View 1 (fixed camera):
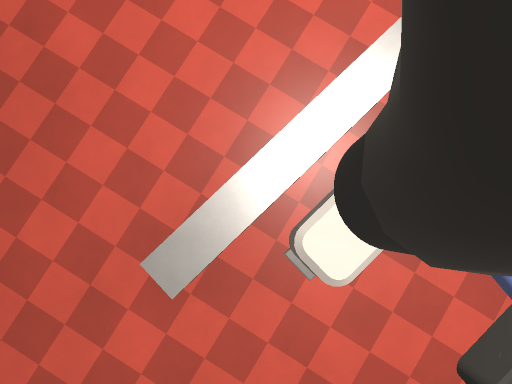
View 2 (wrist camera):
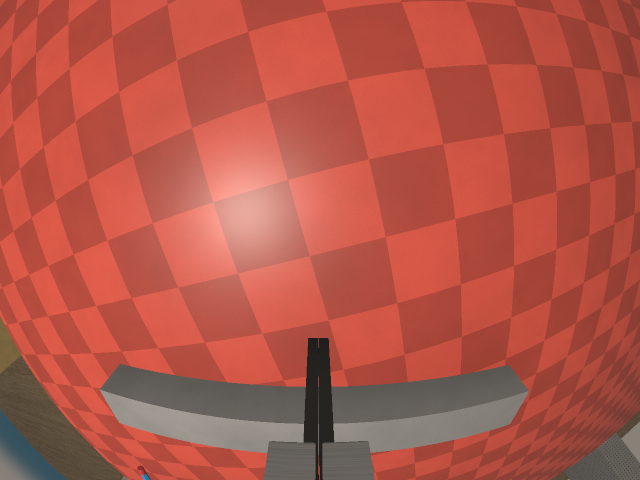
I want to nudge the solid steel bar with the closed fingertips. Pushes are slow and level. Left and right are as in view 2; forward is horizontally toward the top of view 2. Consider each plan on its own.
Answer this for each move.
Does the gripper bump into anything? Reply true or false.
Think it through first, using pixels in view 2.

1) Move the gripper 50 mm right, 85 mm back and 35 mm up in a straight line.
Path of the gripper's tip: (318, 350) to (398, 474)
Height above the table: 6 mm to 40 mm
After 31 mm, a finger hits the solid steel bar at (354, 407).
Answer: true

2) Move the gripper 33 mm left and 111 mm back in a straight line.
Path of the gripper's tip: (318, 350) to (276, 454)
Height above the table: 6 mm to 6 mm
After 27 mm, a finger hits the solid steel bar at (314, 395).
Answer: true

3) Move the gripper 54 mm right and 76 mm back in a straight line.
Path of the gripper's tip: (318, 350) to (396, 427)
Height above the table: 6 mm to 6 mm
After 31 mm, a finger hits the solid steel bar at (358, 393).
Answer: true
